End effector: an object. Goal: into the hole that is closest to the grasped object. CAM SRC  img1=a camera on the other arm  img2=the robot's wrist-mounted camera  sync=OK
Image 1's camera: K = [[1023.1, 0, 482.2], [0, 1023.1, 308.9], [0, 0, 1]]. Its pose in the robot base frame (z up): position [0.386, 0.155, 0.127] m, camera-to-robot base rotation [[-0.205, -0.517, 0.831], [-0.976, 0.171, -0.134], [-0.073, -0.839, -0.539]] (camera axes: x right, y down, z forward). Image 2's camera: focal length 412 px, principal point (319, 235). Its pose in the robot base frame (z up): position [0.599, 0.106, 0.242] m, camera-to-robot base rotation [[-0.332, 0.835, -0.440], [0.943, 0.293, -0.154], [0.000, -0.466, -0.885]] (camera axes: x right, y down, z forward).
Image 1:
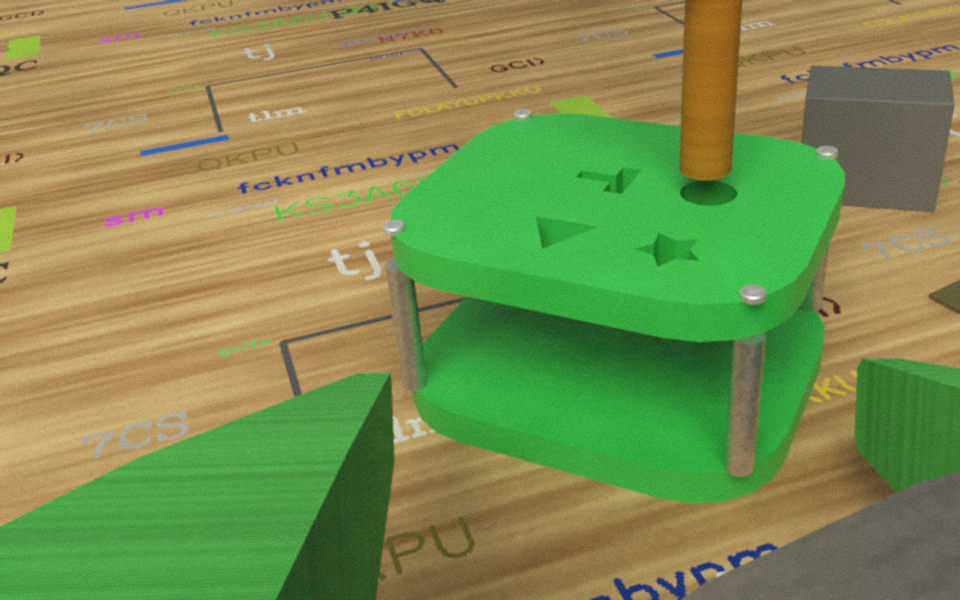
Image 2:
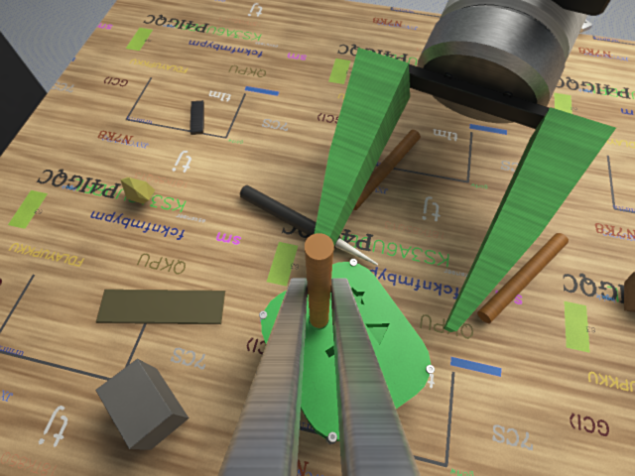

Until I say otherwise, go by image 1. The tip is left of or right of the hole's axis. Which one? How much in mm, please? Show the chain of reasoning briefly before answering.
Tip at (705, 168), hole at (708, 192)
Gap along the axis ≈ 4.6 mm
Pushed straight in, it lands at (704, 191)
Its miss has a component of 4.3 px left
Scale that way ≈ 5.61 px/mm
Offset = 4.3 / 5.61 = 0.8 mm
Answer: left, 0.8 mm
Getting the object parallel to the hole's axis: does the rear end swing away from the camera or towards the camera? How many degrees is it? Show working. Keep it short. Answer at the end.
Tip at (705, 168)
20 mm back along its center line: (710, 61)
If it were straight, that would be at (710, 61)
The difference has a component of 0.0 px towards the camera
At about 2.03 px/mm, that's 0.0 / 2.03 = 0.0 mm
Its rear end leans asin(0.0 / 20) = 0° that way
Answer: 0°
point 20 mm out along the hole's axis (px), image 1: (713, 87)
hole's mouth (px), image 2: (318, 319)
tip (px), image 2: (319, 318)
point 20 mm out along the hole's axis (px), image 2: (318, 307)
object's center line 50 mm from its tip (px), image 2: (319, 280)
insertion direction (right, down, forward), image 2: [0.00, 0.47, 0.88]
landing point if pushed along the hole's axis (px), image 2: (319, 321)
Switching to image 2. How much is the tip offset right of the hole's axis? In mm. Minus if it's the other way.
0.3
